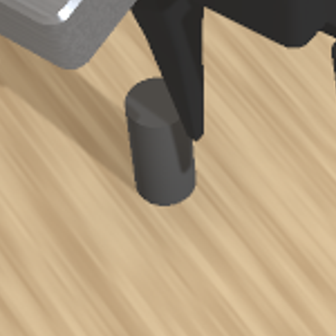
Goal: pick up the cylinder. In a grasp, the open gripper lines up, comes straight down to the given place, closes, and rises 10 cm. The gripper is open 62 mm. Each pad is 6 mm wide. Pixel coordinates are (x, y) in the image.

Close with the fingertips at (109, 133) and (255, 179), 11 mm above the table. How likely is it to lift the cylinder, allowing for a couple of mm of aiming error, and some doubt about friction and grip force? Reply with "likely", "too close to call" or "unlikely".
likely
